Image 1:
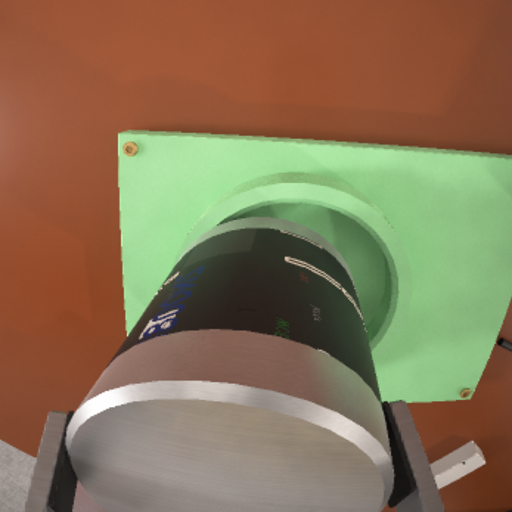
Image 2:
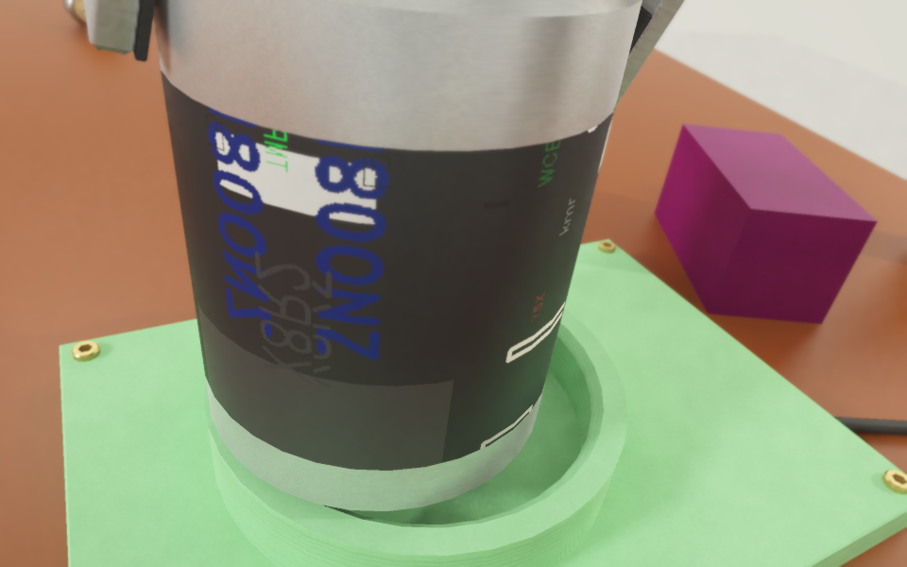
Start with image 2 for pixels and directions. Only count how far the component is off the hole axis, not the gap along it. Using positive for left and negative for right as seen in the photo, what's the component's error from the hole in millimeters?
+8.6 mm

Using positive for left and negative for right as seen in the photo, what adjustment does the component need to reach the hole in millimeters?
-8.6 mm

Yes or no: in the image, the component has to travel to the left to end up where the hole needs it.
No

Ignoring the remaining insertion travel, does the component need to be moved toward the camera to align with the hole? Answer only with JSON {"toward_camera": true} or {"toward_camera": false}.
{"toward_camera": false}
